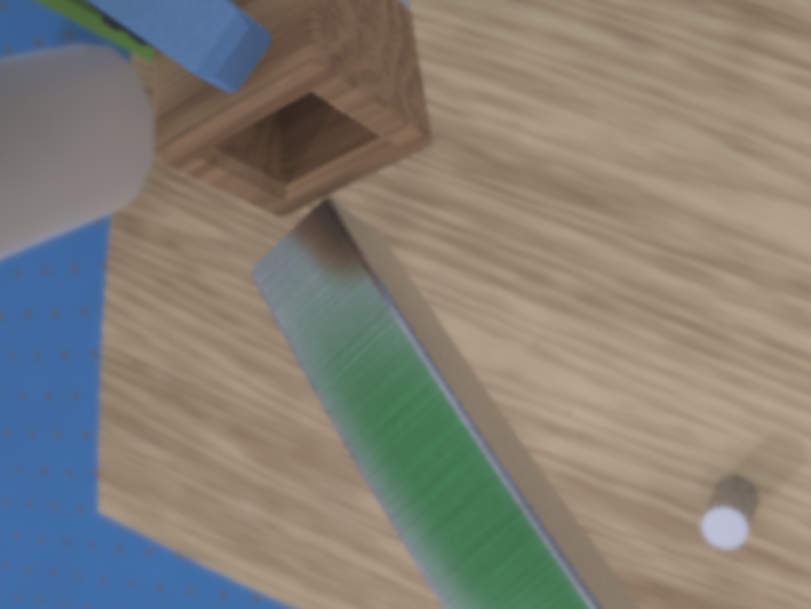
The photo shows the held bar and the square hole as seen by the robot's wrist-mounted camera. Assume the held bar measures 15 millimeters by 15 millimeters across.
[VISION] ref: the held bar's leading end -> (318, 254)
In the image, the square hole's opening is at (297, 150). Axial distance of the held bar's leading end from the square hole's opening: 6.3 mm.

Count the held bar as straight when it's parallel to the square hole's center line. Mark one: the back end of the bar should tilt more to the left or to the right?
left

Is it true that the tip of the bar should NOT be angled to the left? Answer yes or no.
yes

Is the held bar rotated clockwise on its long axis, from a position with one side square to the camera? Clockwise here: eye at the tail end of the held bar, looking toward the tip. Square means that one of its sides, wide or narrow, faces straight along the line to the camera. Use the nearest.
no

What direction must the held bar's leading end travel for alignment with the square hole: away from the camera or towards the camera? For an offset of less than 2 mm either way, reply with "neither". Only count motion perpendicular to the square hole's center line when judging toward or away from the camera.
towards

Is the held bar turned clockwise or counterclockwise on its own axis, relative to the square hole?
clockwise

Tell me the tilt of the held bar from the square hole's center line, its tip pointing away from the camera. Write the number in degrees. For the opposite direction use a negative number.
17.0

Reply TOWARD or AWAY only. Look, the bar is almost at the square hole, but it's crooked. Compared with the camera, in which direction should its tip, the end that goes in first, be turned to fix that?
TOWARD

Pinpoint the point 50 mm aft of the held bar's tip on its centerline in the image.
(501, 545)

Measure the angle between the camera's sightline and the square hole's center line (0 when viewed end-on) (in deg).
59.4°

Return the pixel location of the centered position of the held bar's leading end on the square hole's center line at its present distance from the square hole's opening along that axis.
(303, 194)
